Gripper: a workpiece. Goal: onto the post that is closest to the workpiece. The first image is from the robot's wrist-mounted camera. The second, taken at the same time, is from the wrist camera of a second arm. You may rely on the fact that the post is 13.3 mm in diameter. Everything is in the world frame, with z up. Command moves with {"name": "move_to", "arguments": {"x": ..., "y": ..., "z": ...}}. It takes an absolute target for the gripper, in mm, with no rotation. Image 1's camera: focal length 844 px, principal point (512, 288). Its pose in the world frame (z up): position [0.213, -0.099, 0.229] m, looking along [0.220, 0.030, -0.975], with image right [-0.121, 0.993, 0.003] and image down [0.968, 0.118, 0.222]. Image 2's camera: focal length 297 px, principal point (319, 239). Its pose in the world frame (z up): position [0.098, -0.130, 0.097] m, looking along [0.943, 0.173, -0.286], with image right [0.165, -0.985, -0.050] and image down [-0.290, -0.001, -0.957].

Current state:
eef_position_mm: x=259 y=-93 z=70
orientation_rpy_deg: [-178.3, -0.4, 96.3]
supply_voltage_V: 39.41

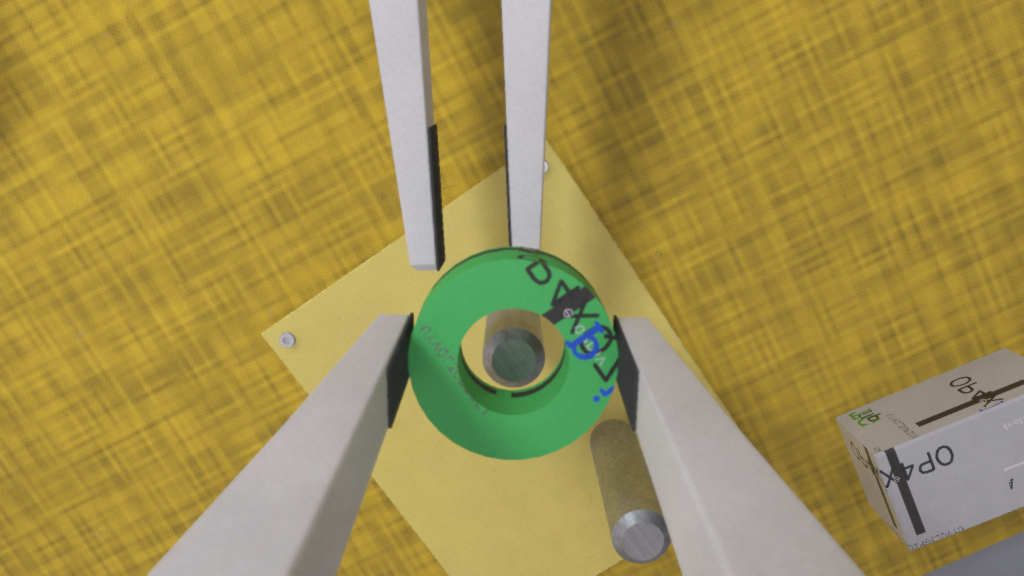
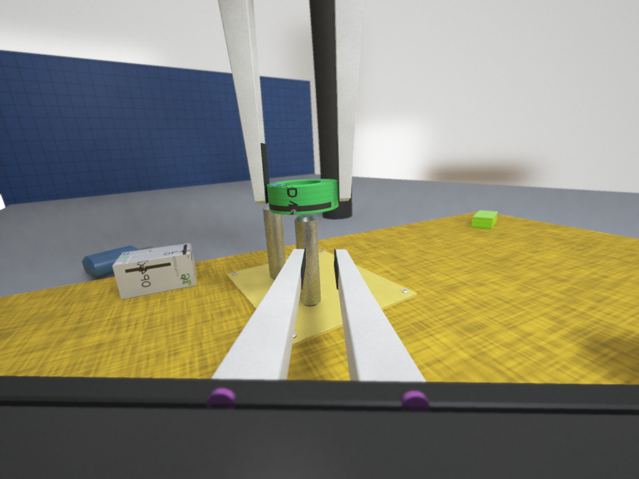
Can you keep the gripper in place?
{"name": "move_to", "arguments": {"x": 259, "y": -93, "z": 70}}
